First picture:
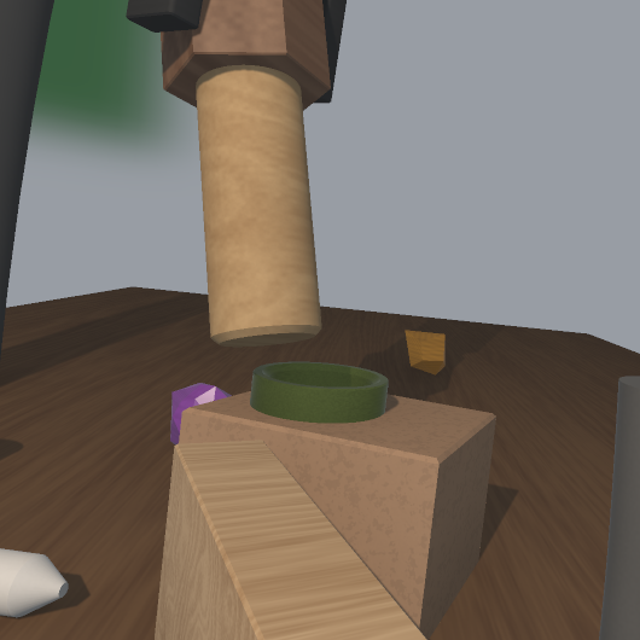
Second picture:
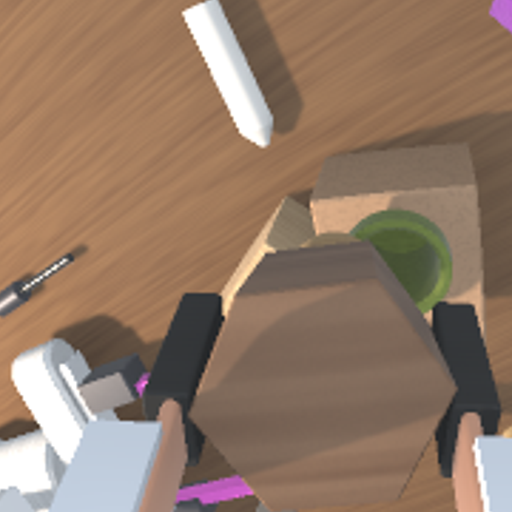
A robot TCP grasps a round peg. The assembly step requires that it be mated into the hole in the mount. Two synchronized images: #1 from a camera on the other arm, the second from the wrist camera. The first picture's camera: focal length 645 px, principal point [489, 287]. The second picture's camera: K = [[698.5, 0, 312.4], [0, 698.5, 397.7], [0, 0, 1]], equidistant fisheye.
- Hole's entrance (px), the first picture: [322, 374]
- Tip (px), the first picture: [268, 340]
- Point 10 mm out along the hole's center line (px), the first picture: [326, 343]
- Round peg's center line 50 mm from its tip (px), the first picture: [256, 178]
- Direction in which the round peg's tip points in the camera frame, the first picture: [0.13, 0.98, -0.16]
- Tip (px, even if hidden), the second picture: [334, 273]
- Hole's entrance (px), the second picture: [395, 272]
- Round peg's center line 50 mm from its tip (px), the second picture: [330, 304]
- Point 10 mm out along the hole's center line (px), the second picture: [394, 285]
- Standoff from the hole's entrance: 12 mm
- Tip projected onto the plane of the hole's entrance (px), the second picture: [337, 258]
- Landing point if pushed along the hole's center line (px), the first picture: [264, 379]

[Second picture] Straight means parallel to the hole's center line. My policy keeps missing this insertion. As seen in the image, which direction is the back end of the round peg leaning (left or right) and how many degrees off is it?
Right, 3 degrees

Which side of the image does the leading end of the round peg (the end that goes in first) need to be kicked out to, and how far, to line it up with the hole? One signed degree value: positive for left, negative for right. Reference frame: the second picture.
-3°

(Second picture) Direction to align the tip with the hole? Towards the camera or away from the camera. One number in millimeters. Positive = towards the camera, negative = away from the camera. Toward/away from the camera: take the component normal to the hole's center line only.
-2

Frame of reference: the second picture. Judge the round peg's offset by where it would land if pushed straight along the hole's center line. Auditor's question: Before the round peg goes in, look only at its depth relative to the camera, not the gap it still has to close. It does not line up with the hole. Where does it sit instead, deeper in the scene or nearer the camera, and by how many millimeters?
Nearer the camera, 2 mm

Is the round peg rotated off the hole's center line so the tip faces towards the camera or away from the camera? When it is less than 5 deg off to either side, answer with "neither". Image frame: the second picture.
Away

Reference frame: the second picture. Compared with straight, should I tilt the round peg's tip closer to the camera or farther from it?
Closer to the camera.

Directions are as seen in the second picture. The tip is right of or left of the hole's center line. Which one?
Left
